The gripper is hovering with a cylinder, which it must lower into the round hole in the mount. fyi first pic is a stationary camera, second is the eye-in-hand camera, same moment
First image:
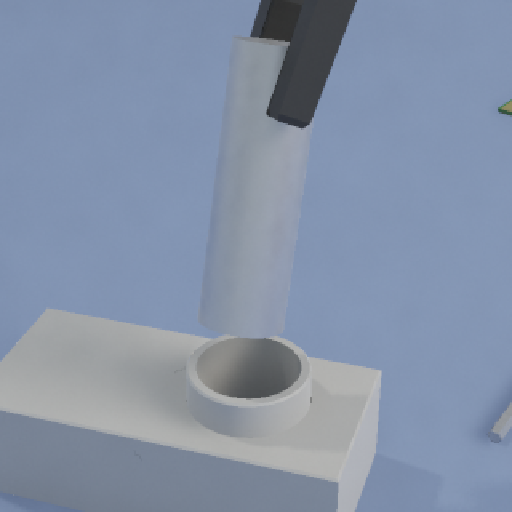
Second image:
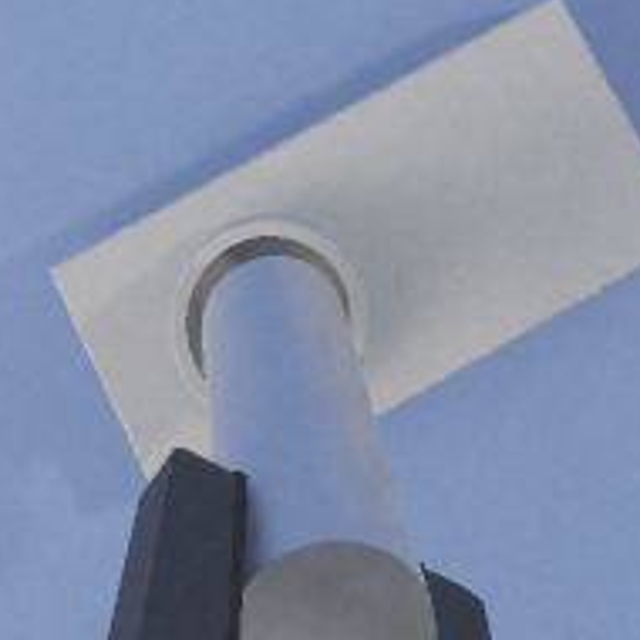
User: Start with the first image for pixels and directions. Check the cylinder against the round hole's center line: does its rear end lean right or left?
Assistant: Right
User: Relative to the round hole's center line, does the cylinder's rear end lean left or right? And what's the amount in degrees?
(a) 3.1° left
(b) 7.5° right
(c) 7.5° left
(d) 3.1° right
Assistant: b
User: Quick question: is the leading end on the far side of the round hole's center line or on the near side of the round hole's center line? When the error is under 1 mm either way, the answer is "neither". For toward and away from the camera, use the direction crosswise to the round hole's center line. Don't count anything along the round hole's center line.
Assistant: neither
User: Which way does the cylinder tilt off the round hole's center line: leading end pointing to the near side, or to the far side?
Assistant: Near side
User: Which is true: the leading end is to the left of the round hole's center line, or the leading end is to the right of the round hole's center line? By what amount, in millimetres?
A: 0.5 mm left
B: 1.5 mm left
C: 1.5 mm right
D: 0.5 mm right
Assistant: B
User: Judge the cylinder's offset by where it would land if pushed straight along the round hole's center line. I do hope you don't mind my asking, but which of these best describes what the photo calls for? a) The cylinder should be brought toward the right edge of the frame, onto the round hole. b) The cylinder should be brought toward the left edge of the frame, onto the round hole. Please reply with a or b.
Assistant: a
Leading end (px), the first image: (240,323)
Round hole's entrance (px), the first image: (248,366)
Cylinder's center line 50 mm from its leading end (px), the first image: (276,55)
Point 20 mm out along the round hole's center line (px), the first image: (248,277)
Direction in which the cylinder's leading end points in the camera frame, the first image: [-0.13, 0.96, 0.25]
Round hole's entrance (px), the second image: (269,322)
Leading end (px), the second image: (272,324)
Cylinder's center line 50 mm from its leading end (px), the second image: (327,621)
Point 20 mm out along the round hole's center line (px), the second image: (263,353)
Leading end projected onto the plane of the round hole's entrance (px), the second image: (275,310)
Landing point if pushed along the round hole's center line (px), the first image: (240,367)
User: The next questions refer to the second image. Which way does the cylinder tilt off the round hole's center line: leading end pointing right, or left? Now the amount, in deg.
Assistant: Left, 6.5°
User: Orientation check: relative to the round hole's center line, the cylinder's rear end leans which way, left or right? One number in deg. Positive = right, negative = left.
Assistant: 6.5
